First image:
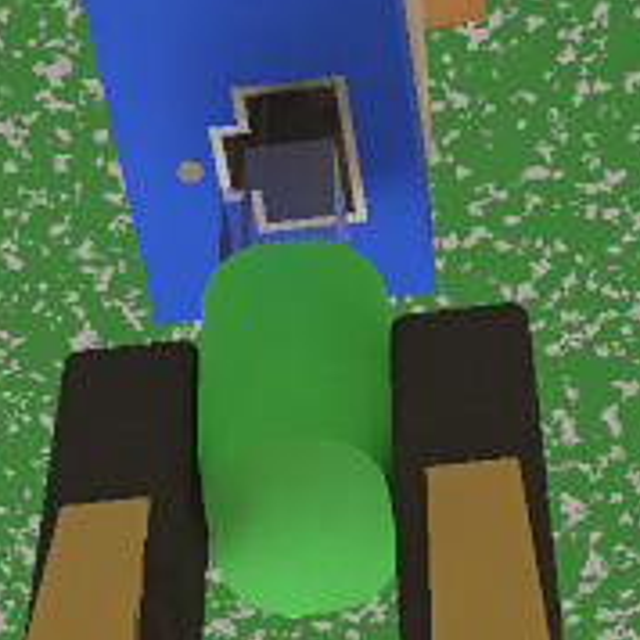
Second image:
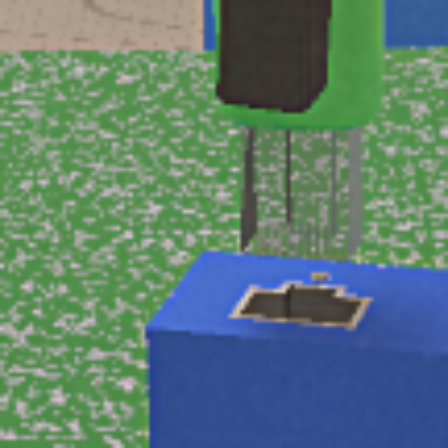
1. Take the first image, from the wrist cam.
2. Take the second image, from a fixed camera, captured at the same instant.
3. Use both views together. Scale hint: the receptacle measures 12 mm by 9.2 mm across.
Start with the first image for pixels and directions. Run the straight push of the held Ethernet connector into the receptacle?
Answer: Yes. It's lined up and straight, so push it straight in.
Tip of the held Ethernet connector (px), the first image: (300, 204)
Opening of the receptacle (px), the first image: (300, 155)
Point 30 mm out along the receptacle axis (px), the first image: (301, 408)
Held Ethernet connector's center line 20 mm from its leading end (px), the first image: (301, 376)
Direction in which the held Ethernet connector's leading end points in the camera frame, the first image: [-0.01, -0.62, 0.78]
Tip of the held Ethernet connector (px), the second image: (302, 248)
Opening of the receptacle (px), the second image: (301, 307)
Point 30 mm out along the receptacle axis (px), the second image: (299, 31)
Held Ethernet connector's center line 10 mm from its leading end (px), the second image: (301, 157)
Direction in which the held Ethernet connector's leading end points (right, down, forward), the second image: [0.02, 0.90, 0.43]
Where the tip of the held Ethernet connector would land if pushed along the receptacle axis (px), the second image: (302, 307)
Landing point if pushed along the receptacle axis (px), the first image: (299, 153)
